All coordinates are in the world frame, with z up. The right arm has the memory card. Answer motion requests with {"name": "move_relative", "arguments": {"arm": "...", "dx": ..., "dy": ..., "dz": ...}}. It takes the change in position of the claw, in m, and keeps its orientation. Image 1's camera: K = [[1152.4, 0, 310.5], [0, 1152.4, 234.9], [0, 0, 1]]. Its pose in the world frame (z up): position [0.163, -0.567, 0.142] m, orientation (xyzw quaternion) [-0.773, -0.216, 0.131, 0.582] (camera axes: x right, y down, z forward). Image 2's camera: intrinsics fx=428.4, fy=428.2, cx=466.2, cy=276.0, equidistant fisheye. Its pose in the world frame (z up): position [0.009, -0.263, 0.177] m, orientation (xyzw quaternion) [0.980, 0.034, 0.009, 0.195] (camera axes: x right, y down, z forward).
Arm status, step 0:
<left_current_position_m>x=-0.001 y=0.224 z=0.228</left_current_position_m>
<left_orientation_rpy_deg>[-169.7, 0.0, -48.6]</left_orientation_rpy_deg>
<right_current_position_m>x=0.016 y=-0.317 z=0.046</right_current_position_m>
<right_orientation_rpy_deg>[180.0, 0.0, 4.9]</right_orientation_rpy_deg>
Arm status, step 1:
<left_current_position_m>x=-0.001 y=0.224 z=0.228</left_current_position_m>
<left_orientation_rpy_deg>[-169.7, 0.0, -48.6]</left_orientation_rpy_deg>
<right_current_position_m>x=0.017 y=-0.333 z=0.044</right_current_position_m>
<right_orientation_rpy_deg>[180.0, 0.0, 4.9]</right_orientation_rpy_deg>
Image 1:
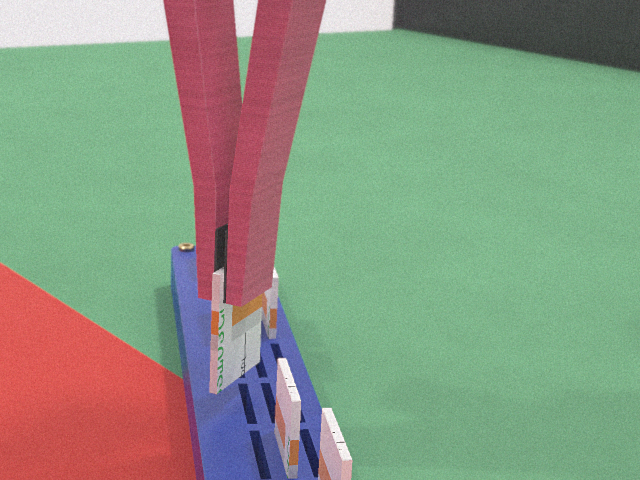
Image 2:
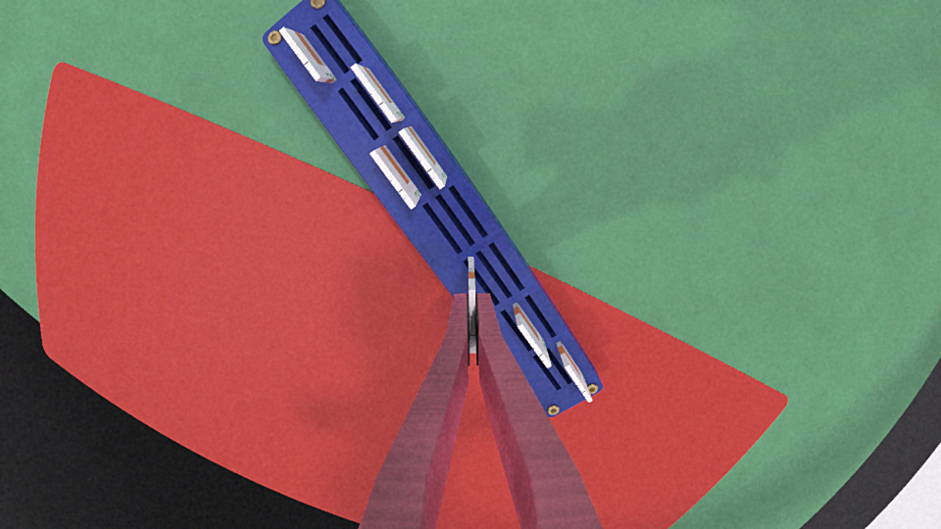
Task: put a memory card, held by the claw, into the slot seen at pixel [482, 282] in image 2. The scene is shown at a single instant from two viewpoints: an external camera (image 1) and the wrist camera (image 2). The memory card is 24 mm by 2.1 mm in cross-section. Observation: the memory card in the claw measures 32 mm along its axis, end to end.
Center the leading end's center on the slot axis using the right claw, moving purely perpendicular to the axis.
{"name": "move_relative", "arguments": {"arm": "right", "dx": 0.005, "dy": -0.001, "dz": 0.000}}
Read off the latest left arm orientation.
[-169.7, 0.0, -48.6]
